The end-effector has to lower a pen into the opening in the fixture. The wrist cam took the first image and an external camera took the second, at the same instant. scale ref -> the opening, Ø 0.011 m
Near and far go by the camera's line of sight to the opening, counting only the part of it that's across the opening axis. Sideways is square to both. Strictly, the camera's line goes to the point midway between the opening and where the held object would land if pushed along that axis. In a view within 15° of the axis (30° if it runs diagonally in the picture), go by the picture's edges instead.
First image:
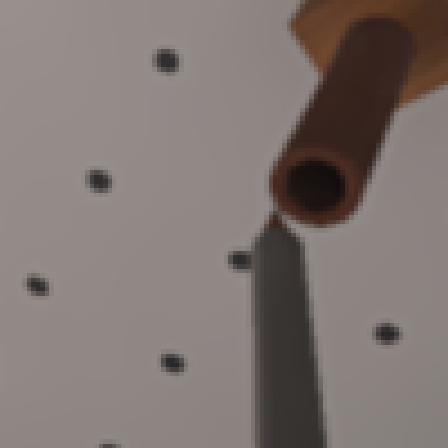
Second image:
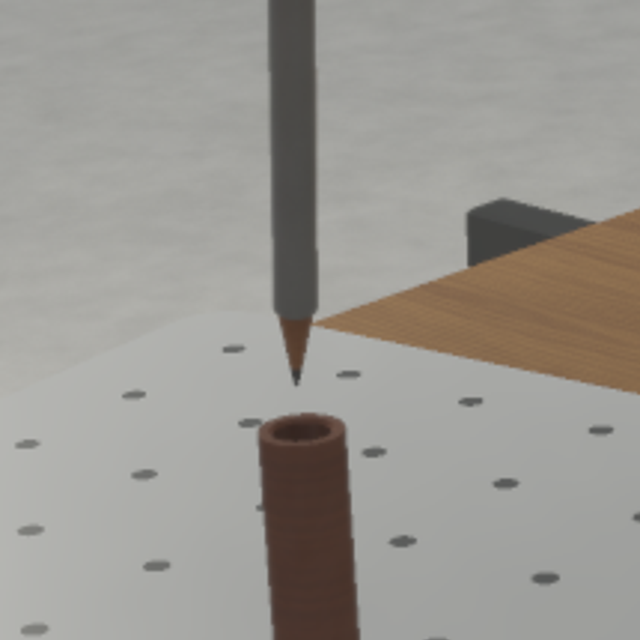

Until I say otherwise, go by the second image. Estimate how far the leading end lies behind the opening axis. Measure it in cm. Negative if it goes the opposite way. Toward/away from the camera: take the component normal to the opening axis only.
0.59

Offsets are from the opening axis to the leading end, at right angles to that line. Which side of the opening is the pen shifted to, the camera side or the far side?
The far side, 5.9 mm.

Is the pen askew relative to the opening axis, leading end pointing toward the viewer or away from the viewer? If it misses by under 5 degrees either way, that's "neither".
Away

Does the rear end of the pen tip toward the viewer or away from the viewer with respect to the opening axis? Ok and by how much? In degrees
15.7 degrees toward

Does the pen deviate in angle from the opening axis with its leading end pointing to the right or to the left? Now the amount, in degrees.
2.7 degrees left

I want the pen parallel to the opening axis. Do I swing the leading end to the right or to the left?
Right
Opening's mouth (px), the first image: (315, 187)
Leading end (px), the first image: (274, 210)
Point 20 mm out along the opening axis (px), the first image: (290, 242)
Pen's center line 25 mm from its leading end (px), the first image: (278, 269)
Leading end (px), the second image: (296, 385)
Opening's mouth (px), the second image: (301, 429)
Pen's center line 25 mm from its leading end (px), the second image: (295, 273)
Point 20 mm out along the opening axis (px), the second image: (294, 327)
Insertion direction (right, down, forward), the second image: [0.07, 0.94, 0.33]
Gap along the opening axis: 0.65 cm
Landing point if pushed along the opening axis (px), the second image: (298, 418)
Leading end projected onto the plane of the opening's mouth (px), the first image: (283, 193)
